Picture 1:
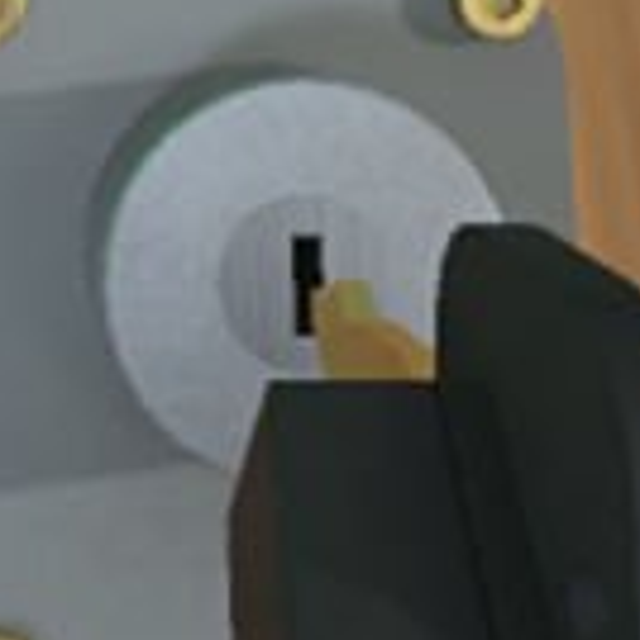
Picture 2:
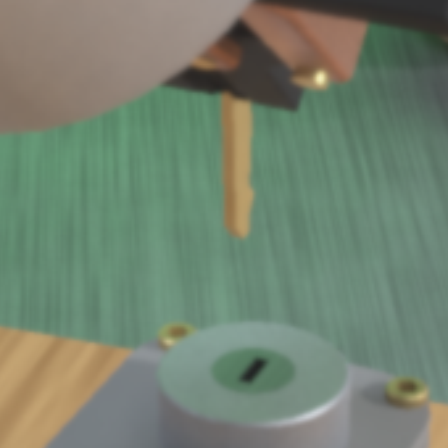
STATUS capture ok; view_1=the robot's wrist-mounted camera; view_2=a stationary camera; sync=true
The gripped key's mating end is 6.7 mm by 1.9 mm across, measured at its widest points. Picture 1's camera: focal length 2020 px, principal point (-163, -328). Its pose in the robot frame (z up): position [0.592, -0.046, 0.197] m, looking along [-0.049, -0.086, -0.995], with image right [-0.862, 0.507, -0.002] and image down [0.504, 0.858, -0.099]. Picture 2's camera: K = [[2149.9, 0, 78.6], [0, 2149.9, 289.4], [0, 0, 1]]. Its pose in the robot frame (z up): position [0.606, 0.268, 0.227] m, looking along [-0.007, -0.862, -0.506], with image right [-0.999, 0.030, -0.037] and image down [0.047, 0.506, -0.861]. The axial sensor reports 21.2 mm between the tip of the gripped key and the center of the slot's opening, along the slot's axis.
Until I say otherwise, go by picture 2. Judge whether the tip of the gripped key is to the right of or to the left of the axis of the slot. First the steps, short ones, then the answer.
Tip at (240, 233), slot at (253, 370)
Gap along the axis ≈ 21.2 mm
Pushed straight in, it lands at (240, 355)
Its miss has a component of 13.4 px to the left
Scale that way ≈ 6.62 px/mm
Offset = 13.4 / 6.62 = 2.0 mm
Final answer: left
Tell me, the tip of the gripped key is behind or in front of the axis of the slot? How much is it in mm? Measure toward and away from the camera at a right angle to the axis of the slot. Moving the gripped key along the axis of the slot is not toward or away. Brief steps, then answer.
Picture 2: tip at (240, 233), slot at (253, 370)
Picture 1: tip at (328, 305), slot at (308, 284)
Let g be the gap along the axis, d the offset away from picture 2's camera, and s the offset to the right in picture 2
s ≈ -2.0 mm
In picture 2 it looks 20.1 mm out along the axis: 0.84 g + 0.54 d = 20.1
In picture 1 it looks 1.6 mm out along the axis: 0.29 g - 0.88 d + 0.38 s = 1.6
Solving: g = 21.2 mm, d = 4.3 mm
Final answer: 4.3 mm behind
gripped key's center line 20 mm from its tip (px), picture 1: (424, 407)
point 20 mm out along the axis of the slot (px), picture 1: (384, 351)
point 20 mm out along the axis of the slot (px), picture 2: (253, 255)
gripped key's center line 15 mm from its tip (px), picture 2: (238, 144)
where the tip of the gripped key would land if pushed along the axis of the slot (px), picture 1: (256, 241)
